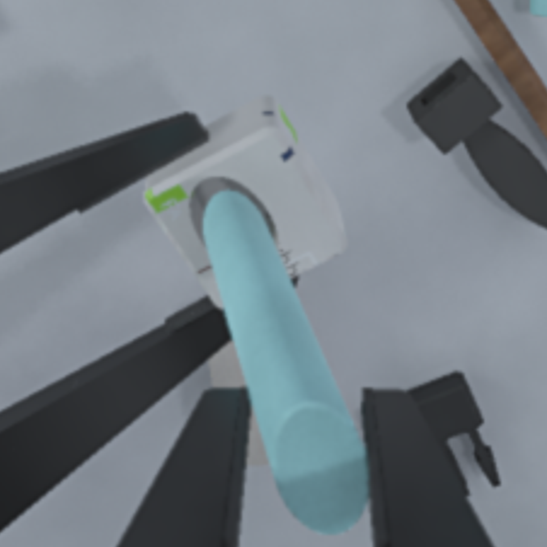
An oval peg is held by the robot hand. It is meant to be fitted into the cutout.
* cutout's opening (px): (234, 226)
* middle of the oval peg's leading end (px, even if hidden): (237, 239)
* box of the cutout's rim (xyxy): [189, 176, 278, 273]
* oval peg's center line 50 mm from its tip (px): (283, 366)
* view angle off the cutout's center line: 29°
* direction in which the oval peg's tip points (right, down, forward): [-0.21, -0.33, 0.92]
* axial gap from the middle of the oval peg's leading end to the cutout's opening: 12 mm
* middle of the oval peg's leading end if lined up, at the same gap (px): (235, 253)
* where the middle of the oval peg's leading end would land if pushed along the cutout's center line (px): (236, 213)
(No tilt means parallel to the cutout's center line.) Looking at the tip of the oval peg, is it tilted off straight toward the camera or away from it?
Away
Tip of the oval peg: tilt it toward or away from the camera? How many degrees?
Toward, 4°
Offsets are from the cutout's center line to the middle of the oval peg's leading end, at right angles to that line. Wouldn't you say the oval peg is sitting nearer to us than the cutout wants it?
Yes
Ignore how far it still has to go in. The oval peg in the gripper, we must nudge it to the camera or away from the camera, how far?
Away from the camera, 3 mm.
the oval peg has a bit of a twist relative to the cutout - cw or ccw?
cw
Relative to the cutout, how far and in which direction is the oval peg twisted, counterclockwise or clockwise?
It's twisted 13° clockwise.
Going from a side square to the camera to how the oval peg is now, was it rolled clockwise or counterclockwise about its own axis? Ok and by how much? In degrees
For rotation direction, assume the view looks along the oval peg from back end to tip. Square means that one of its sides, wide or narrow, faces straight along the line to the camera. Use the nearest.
clockwise, 1°
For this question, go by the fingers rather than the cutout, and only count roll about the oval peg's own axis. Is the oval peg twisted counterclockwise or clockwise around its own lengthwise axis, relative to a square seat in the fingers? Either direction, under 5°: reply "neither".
counterclockwise
